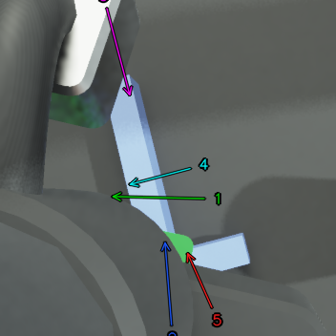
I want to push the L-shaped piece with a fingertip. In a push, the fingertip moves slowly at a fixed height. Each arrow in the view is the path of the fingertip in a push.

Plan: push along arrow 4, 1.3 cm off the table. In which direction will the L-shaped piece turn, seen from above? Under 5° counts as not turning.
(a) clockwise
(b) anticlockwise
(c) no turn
b
